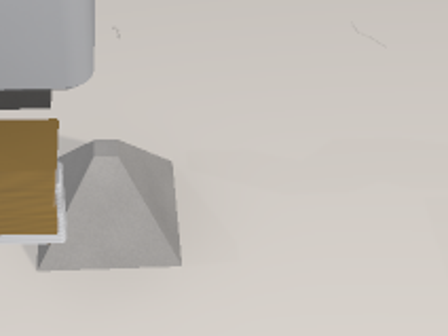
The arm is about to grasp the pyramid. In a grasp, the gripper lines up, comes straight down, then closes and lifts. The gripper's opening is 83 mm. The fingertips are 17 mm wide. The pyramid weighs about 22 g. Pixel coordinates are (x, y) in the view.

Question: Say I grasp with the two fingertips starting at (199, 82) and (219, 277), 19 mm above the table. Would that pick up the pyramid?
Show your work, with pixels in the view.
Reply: Way in: clear.
Between the pads: nothing. They close 13 mm to the side of it.
Answer: No.
